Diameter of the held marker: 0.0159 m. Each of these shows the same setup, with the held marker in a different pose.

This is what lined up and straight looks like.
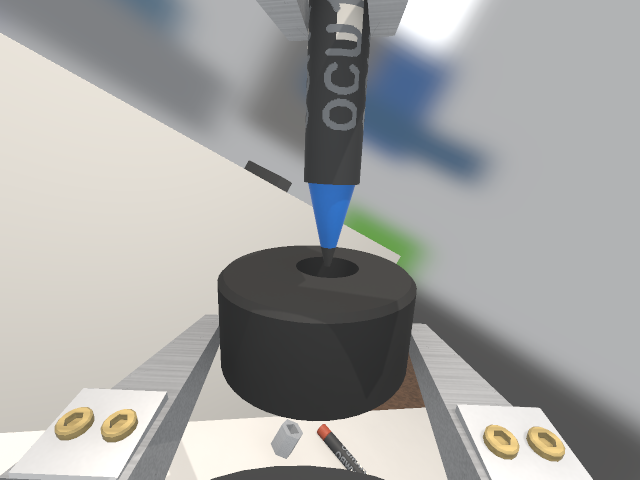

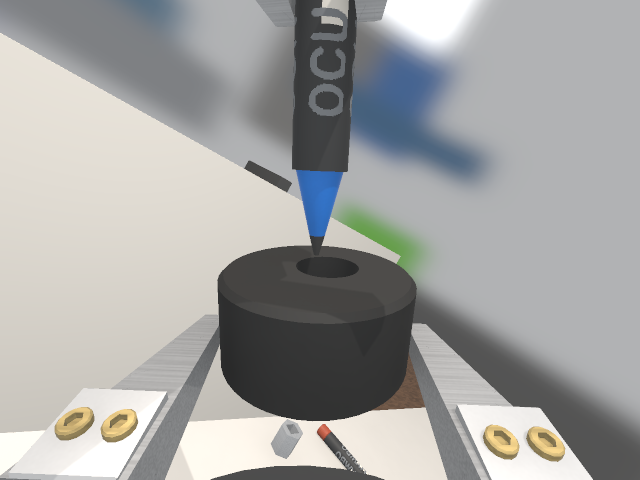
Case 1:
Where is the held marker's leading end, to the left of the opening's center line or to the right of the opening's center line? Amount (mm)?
3.6 mm left
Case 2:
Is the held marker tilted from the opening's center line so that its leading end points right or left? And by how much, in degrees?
0.0 degrees
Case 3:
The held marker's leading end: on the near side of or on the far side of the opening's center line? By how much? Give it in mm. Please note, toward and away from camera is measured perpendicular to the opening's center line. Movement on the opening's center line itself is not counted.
0.4 mm to the far side
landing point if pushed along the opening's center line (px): [315, 265]

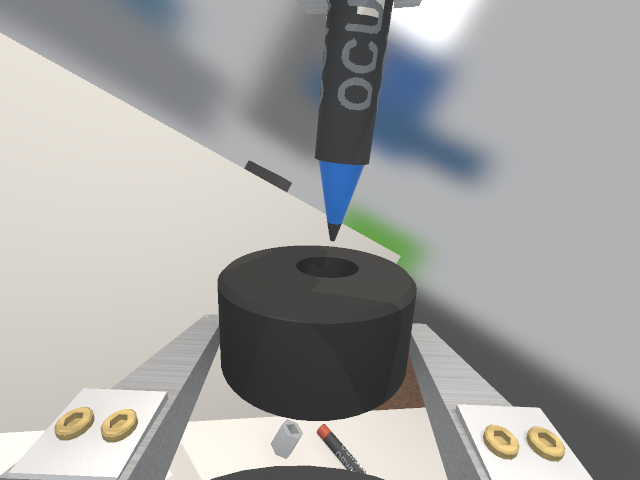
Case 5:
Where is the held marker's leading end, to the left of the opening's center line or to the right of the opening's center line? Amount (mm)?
1.1 mm right
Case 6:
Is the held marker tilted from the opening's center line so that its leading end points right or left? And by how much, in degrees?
3.3 degrees left
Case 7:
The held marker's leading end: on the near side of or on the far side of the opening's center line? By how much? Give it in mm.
6.4 mm to the far side
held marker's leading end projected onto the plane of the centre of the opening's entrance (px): [331, 260]
